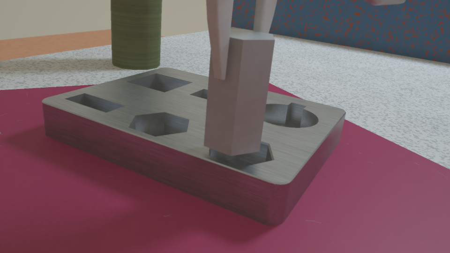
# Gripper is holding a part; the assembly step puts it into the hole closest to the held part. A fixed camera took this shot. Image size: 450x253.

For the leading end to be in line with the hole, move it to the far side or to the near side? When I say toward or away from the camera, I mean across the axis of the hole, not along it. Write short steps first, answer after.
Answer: Leading end at (232, 141), hole at (240, 149)
Gap along the axis ≈ 8.1 mm
Pushed straight in, it lands at (230, 153)
Its miss has a component of 5.9 px to the near side
Scale that way ≈ 0.72 px/mm
Offset = 5.9 / 0.72 = 8.2 mm
Answer: far side

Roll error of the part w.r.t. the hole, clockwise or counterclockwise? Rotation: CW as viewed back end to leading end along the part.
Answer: clockwise
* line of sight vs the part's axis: 65°
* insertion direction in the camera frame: [-0.09, 0.92, 0.38]
